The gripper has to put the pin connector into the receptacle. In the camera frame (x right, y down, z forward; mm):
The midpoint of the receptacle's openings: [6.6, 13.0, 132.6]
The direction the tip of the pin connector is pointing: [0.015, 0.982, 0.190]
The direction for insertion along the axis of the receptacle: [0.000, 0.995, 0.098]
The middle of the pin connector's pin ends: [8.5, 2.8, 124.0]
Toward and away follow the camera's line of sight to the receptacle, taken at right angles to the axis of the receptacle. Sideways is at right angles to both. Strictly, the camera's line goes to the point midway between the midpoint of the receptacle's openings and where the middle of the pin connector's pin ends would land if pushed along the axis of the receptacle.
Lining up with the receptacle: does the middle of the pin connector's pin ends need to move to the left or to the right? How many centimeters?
Left, 0.23 cm
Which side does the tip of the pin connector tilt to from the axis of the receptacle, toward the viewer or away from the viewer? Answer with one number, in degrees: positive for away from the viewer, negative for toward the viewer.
5
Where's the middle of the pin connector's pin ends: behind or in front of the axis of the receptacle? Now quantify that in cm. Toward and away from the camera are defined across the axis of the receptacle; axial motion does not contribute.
In front, 0.74 cm
